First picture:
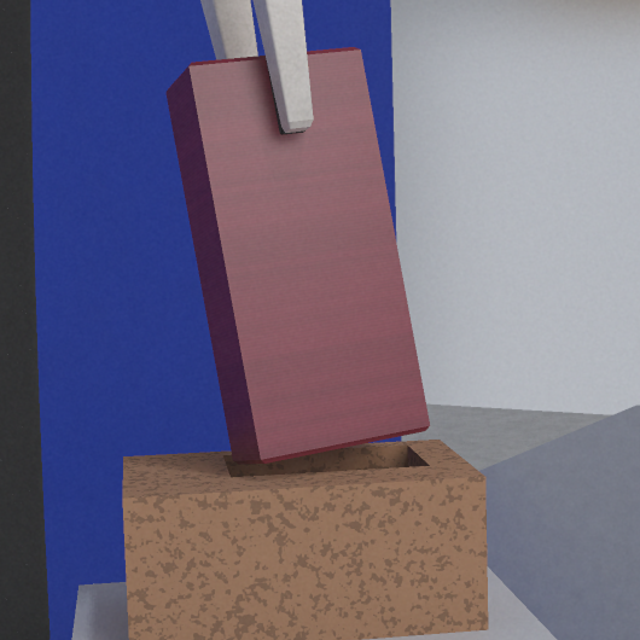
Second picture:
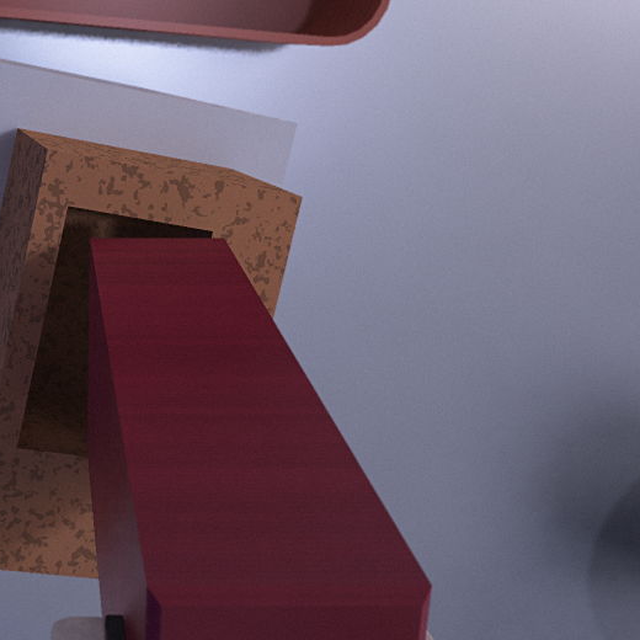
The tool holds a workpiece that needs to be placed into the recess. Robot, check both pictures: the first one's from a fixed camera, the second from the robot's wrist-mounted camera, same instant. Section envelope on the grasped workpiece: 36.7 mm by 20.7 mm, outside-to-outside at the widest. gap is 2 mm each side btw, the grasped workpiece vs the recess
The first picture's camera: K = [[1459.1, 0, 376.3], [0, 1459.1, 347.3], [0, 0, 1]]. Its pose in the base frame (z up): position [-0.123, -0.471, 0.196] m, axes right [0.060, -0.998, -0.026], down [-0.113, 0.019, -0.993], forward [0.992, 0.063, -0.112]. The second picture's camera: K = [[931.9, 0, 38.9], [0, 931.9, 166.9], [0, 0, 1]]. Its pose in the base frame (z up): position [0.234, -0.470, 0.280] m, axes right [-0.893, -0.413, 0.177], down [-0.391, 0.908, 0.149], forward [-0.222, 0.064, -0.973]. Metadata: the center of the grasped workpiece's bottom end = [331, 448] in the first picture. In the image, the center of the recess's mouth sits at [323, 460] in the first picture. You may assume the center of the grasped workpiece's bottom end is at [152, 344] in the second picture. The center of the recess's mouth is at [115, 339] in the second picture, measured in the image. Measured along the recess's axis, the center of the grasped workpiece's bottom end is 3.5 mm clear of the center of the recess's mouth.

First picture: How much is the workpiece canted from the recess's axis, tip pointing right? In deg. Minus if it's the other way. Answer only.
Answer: 9
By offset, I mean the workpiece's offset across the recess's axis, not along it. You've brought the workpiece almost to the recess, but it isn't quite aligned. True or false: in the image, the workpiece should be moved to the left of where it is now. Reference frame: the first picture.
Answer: True
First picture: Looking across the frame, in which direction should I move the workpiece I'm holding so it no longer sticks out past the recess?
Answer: To the left.
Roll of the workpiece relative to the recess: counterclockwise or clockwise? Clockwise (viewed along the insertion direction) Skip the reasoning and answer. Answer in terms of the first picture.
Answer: counterclockwise
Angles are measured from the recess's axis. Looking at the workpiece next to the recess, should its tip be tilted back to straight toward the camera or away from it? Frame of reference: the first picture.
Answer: Its tip should be tilted back away from the camera.
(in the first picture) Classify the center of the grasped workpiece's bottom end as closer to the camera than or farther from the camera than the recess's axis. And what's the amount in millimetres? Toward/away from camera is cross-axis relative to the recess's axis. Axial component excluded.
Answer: closer, 5 mm
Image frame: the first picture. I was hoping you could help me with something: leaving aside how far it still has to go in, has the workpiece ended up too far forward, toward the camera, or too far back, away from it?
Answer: forward
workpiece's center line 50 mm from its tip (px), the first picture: [288, 210]
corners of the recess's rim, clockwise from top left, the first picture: [222, 455], [407, 445], [430, 465], [230, 477]
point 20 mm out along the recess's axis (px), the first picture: [320, 366]
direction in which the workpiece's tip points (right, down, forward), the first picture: [0.18, 0.98, -0.02]
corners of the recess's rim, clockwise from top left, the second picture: [67, 205], [213, 231], [159, 465], [16, 448]
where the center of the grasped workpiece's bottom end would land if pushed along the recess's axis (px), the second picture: [146, 337]
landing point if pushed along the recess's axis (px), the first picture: [332, 464]
